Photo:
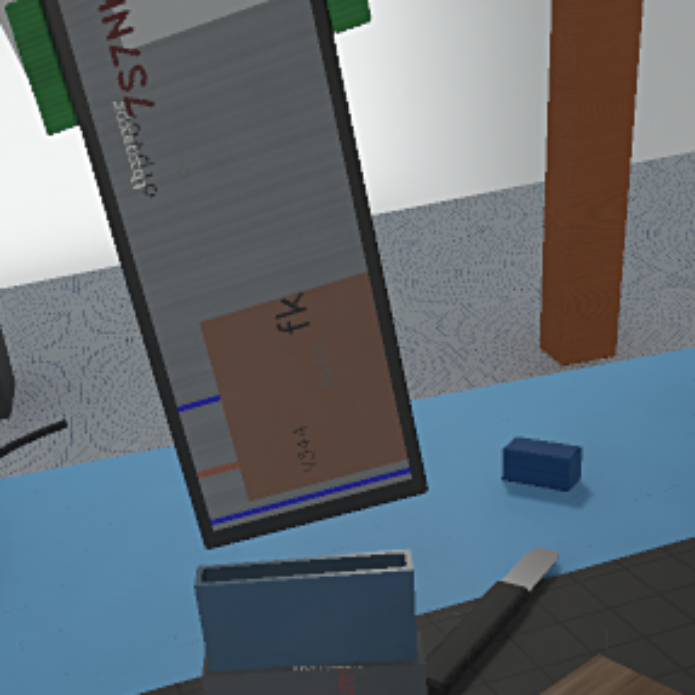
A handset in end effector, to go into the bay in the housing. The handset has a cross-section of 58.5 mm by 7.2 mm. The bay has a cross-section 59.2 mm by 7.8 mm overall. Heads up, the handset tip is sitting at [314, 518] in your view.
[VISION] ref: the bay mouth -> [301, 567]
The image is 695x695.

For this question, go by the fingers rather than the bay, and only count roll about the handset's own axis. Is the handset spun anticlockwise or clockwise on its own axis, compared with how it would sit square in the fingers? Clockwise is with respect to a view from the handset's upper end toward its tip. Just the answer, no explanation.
anticlockwise
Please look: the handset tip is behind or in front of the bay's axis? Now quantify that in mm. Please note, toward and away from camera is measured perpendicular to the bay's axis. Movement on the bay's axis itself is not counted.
in front, 20 mm
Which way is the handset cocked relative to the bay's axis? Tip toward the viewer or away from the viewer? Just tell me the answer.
toward
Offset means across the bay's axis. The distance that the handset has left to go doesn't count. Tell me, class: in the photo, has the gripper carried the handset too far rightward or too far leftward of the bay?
It has carried it too far rightward.
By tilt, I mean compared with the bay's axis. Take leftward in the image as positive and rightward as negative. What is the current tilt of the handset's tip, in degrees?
-8°
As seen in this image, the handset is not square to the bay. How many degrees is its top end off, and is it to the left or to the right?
8 degrees, to the left
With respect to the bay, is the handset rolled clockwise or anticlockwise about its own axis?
anticlockwise
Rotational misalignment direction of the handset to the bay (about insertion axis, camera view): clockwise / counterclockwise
counterclockwise
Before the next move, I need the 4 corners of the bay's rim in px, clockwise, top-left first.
[202, 568], [404, 552], [407, 566], [200, 582]
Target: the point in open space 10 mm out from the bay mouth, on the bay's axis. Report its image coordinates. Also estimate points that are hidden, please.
[298, 538]
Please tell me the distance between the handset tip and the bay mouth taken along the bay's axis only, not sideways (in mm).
27 mm
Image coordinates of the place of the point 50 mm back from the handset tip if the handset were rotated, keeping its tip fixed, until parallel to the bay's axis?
[295, 332]
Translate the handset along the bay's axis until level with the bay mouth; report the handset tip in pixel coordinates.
[322, 604]
